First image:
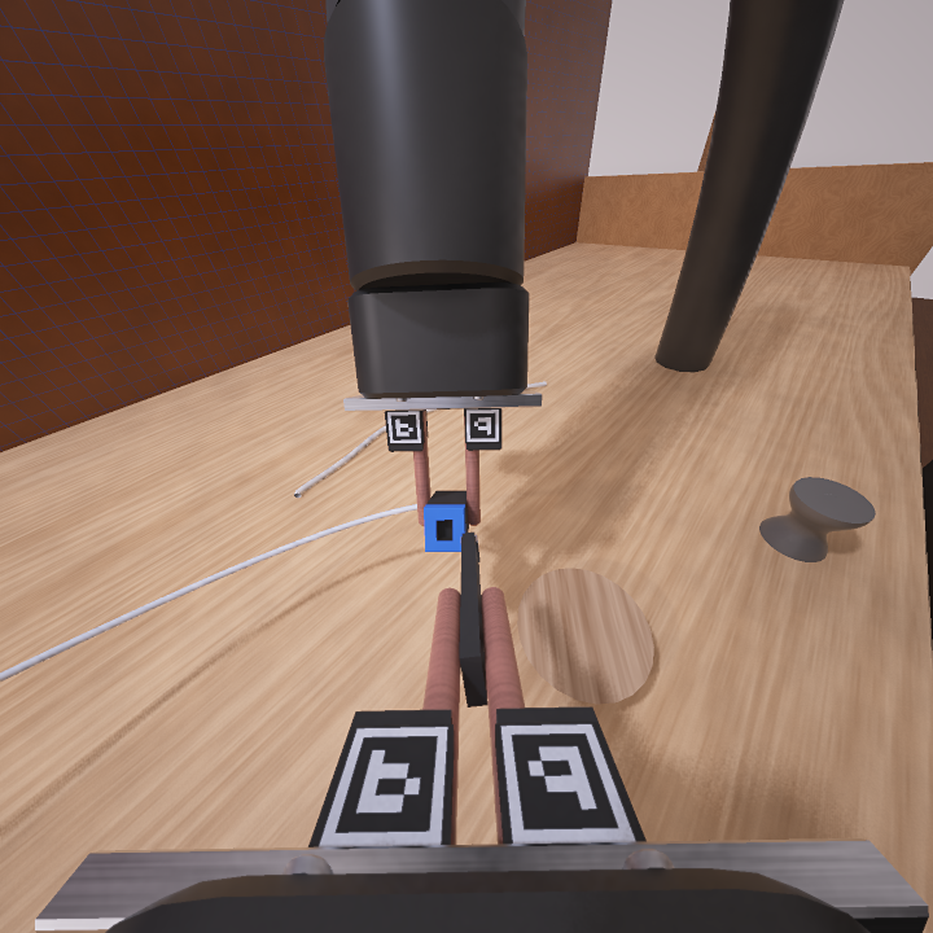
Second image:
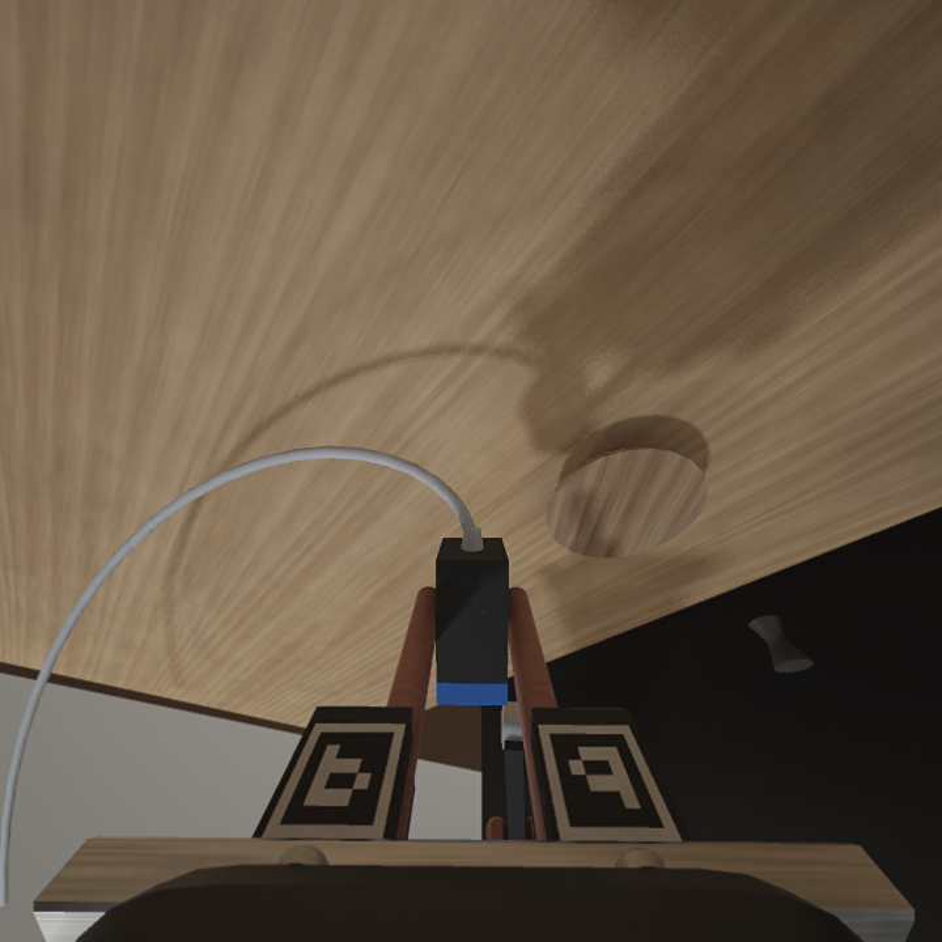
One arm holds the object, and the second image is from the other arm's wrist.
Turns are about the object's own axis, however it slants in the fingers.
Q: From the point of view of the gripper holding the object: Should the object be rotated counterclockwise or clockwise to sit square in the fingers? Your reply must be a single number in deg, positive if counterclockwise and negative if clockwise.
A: -6

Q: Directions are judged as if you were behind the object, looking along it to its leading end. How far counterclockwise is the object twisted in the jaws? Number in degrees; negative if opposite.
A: 6
